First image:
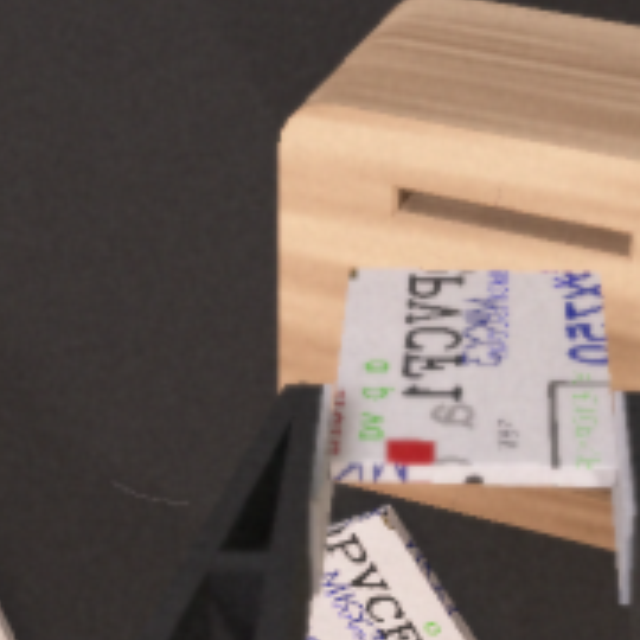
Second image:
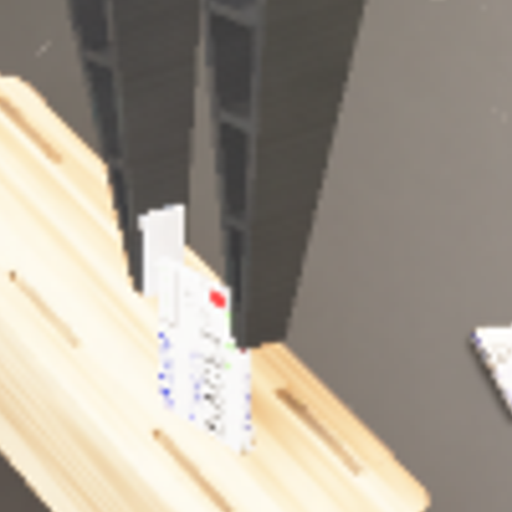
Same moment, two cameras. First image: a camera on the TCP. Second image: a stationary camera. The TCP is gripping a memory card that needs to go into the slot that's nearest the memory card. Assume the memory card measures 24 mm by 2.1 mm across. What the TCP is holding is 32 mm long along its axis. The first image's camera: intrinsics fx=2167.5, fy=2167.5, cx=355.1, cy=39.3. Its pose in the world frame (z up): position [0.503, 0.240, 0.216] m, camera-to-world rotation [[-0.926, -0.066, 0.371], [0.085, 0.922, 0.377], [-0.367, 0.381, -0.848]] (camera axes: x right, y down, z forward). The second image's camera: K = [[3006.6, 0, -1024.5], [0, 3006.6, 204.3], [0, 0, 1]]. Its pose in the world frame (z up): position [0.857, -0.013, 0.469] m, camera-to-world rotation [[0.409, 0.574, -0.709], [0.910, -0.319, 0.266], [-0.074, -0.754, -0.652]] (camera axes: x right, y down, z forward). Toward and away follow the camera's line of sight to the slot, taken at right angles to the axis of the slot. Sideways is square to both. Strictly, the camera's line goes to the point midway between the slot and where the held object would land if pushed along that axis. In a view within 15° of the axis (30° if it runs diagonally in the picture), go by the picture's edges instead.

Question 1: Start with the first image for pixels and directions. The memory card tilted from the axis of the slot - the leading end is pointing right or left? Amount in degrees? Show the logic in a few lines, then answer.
Leading end at (474,278)
30 mm back along its center line: (471,461)
If it were straight, that would be at (360,446)
The difference has a component of 99.8 px right
At about 11.95 px/mm, that's 99.8 / 11.95 = 8.4 mm
Its back end leans asin(8.4 / 30) = 16° that way, so its leading end points left
Answer: left, 16 degrees

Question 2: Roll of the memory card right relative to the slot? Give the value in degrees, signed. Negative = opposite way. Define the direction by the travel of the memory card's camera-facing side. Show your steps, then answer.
Across its leading end, its midline runs from (350,276) to (599,281)
Matched to the slot, that would run from (350,273) to (599,283)
So it's rolled about 1° left
Answer: -1

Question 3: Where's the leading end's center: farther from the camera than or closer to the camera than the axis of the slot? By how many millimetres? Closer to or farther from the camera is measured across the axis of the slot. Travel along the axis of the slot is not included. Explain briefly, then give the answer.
The first image: leading end at (474,278), slot at (510,224)
The second image: leading end at (205,428), slot at (193,470)
Let g be the gap along the axis, d the offset away from the first image's camera, and s the offset to the right in the first image
s ≈ 0.0 mm
In the first image it looks 6.3 mm out along the axis: 0.55 g + 0.84 d = 6.3
In the second image it looks 0.1 mm across the axis (right is positive): 0.95 d - 0.31 s = 0.1
Solving: g = 11.3 mm, d = 0.1 mm
Answer: farther, 0.1 mm
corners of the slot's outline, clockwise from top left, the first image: (396,190), (629,236), (627,259), (396,213)
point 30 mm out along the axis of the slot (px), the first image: (407,377)
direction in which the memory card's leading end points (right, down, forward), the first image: [0.06, -0.41, 0.91]
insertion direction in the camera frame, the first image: [0.37, -0.38, 0.85]
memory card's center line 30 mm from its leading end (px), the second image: (203,289)
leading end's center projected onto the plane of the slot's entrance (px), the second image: (194,470)
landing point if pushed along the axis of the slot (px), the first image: (510,225)
